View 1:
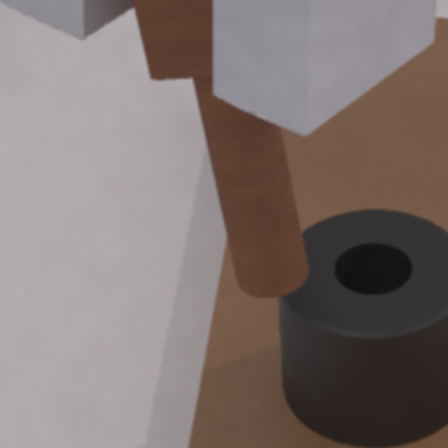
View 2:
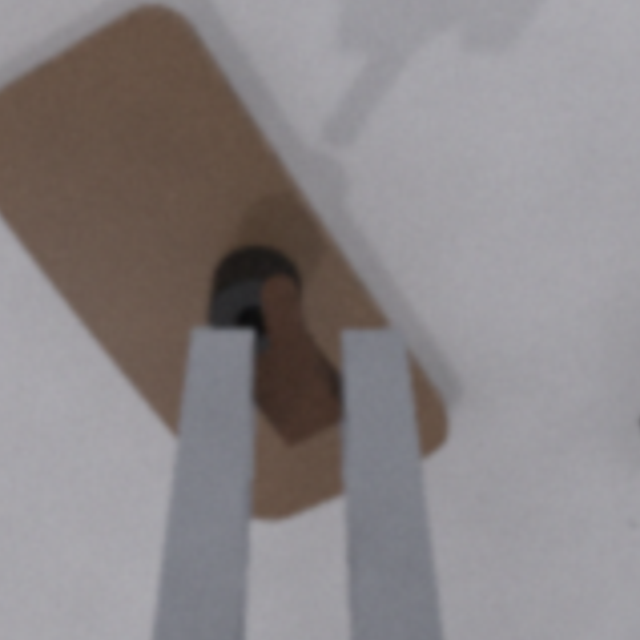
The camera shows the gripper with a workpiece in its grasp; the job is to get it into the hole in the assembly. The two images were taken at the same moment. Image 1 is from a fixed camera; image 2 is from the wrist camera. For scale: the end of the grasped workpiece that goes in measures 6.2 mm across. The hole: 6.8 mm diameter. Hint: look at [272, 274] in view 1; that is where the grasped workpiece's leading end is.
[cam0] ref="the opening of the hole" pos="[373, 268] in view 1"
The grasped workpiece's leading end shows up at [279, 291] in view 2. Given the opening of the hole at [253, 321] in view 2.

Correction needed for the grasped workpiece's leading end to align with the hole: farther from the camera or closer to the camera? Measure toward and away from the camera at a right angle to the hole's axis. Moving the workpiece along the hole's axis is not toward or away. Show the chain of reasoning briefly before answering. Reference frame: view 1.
View 1: tip at [272, 274], hole at [373, 268]
View 2: tip at [279, 291], hole at [253, 321]
Let g be the gap along the axis, d the offset away from view 1's camera, and s the offset to the right in view 1
s ≈ -8.6 mm
In view 1 it looks -0.2 mm out along the axis: 0.75 g + 0.66 d + 0.02 s = -0.2
In view 2 it looks 4.0 mm across the axis (right is positive): 0.67 d - 0.74 s = 4.0
Solving: g = 3.1 mm, d = -3.5 mm
Answer: Farther
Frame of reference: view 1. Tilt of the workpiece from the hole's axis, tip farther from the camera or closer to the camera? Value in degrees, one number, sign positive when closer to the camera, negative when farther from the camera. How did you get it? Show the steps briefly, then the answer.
Tip at [272, 274]
10 mm back along its center line: [253, 181]
If it were straight, that would be at [267, 182]
The difference has a component of 2.4 px farther from the camera
At about 7.77 px/mm, that's 2.4 / 7.77 = 0.3 mm
Its tail end leans asin(0.3 / 10) = 2° that way, so its tip points closer to the camera
Answer: 2
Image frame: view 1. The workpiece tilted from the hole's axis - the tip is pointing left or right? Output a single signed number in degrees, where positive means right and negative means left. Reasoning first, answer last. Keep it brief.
Tip at [272, 274]
10 mm back along its center line: [253, 181]
If it were straight, that would be at [267, 182]
The difference has a component of 13.8 px left
At about 12.21 px/mm, that's 13.8 / 12.21 = 1.1 mm
Its tail end leans asin(1.1 / 10) = 6° that way, so its tip points right
Answer: 6
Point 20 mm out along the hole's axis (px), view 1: [368, 83]
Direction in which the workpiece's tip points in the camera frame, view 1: [0.18, 0.77, 0.61]
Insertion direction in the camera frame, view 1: [0.07, 0.76, 0.65]
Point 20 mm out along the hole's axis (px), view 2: [249, 387]
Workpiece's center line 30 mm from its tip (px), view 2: [298, 388]
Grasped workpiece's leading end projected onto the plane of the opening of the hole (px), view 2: [279, 283]
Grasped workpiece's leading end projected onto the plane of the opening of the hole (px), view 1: [274, 300]
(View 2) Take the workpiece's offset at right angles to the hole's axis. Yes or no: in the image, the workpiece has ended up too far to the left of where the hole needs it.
No
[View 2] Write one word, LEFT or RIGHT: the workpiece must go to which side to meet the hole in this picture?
LEFT
